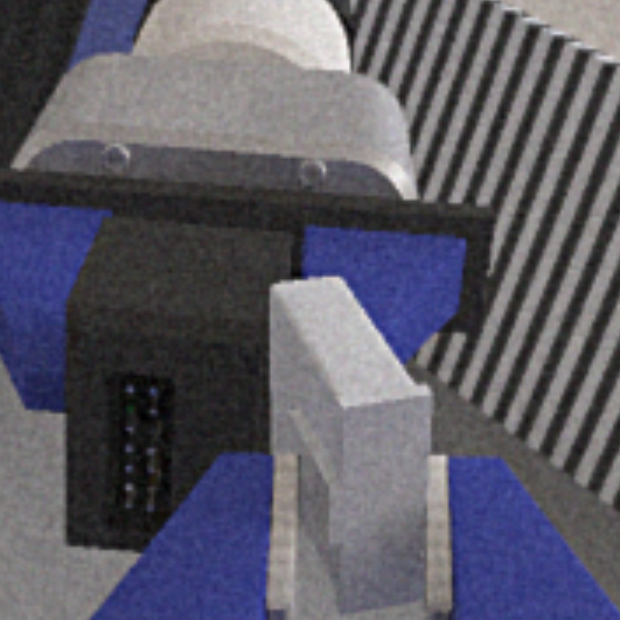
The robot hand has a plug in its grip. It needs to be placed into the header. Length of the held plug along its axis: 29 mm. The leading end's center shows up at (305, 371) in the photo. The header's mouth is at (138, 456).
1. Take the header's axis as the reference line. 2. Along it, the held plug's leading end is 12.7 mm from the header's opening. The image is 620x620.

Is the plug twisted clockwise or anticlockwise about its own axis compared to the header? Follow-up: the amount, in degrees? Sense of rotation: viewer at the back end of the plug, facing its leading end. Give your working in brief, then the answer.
Across its leading end, its midline runs from (269, 376) to (340, 366)
Matched to the header, that would run from (269, 373) to (340, 368)
So it's rolled about 5° anticlockwise
Answer: anticlockwise, 5°
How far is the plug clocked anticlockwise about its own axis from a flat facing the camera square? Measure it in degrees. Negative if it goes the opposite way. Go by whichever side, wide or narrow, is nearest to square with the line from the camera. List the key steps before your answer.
Across its leading end, its midline runs from (269, 376) to (340, 366)
Square to the camera, that would run from (273, 389) to (337, 353)
So it's rolled about 25° clockwise
Answer: -25
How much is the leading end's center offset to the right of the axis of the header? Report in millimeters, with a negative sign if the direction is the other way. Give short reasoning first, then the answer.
Leading end at (305, 371), header at (138, 456)
Gap along the axis ≈ 12.7 mm
Pushed straight in, it lands at (309, 323)
Its miss has a component of 142.8 px to the right
Scale that way ≈ 7.89 px/mm
Offset = 142.8 / 7.89 = 18.1 mm
Answer: 18.1
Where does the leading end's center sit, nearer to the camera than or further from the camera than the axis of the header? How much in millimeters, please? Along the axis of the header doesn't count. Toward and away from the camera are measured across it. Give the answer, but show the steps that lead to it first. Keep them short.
Leading end at (305, 371), header at (138, 456)
Gap along the axis ≈ 12.7 mm
Pushed straight in, it lands at (309, 323)
Its miss has a component of 162.7 px nearer to the camera
Scale that way ≈ 6.89 px/mm
Offset = 162.7 / 6.89 = 23.6 mm
Answer: nearer, 23.6 mm
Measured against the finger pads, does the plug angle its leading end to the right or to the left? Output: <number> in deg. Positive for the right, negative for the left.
-18
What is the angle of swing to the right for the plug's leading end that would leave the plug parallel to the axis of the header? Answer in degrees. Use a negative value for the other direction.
18
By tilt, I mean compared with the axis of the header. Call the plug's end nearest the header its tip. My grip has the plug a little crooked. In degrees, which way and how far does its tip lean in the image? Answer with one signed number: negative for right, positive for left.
18°
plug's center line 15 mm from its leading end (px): (343, 438)
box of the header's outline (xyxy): [105, 371, 175, 535]
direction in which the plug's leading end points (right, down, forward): [-0.33, -0.39, 0.86]
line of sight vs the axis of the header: 32°
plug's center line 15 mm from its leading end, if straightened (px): (299, 436)
